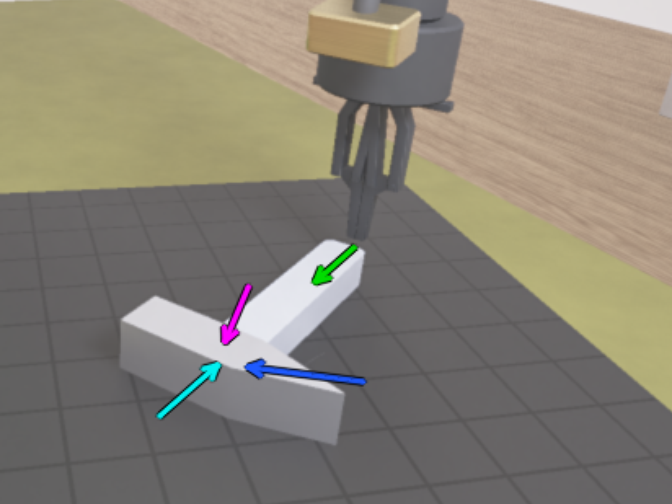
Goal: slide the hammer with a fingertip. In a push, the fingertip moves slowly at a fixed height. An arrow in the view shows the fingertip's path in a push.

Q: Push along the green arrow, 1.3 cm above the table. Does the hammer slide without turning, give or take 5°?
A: Yes.
